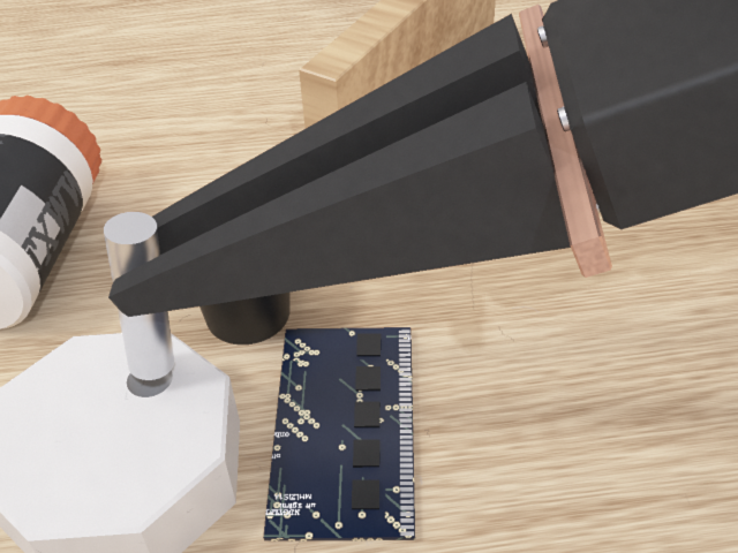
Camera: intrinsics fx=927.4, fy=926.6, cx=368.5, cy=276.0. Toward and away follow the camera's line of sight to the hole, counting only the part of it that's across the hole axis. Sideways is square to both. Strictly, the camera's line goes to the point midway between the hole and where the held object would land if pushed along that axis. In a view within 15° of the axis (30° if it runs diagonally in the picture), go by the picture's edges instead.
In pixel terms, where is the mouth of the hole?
(149, 379)
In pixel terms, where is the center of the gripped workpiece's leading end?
(151, 363)
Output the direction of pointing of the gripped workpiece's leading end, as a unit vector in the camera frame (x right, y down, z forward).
[-0.05, 0.75, 0.66]
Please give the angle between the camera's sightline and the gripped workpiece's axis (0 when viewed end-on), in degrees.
44
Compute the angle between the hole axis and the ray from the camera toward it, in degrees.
41
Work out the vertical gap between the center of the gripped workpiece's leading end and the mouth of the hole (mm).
5.8
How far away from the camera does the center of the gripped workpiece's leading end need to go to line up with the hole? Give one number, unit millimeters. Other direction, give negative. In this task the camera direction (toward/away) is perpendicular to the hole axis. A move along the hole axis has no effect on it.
-0.5
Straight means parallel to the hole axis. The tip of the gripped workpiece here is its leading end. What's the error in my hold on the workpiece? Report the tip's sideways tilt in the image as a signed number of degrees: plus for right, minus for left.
-6°
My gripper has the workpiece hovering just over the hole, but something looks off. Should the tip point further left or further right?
Further right.
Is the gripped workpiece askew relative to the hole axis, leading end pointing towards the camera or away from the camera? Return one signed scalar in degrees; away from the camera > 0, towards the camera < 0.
-1
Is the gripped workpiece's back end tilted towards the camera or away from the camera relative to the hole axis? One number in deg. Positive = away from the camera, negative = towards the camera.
1
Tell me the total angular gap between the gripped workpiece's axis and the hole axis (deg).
6
